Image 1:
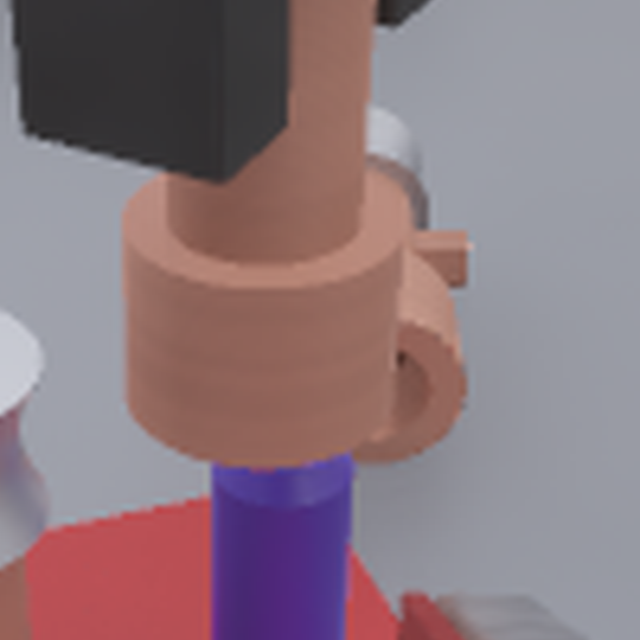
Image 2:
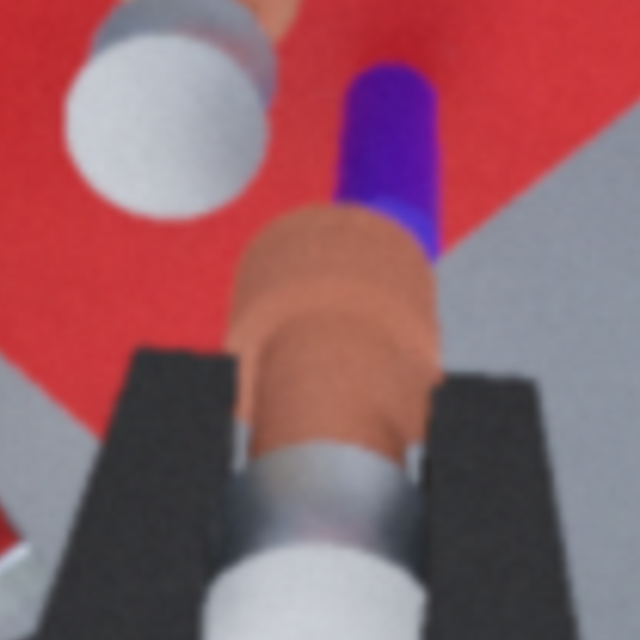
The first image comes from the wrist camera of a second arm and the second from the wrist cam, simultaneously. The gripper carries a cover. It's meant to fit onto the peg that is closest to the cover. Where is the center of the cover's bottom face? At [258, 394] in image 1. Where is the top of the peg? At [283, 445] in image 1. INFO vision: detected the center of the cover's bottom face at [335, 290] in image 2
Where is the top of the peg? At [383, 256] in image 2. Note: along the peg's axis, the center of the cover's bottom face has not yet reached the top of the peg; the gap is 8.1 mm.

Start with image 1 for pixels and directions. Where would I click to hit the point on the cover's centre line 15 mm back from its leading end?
[263, 227]
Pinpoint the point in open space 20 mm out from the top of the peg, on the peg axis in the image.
[288, 236]
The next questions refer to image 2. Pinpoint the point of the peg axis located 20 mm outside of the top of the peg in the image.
[378, 354]
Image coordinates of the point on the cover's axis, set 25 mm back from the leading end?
[328, 425]
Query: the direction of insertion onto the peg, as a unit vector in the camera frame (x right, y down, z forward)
[0.05, -0.48, 0.88]
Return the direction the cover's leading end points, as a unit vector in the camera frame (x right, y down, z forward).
[0.03, -0.48, 0.88]
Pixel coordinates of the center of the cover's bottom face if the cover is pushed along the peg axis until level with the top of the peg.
[338, 253]
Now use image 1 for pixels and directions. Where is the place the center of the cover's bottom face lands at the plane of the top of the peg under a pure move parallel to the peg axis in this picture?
[256, 475]
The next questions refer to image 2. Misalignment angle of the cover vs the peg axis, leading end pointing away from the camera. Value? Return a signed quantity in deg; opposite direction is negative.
0
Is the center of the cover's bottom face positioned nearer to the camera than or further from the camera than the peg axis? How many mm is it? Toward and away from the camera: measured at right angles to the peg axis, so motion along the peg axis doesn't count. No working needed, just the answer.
0.0 mm
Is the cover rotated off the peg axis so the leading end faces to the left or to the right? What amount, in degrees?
left, 1 degree
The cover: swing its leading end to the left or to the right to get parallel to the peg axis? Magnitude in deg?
right, 1 degree
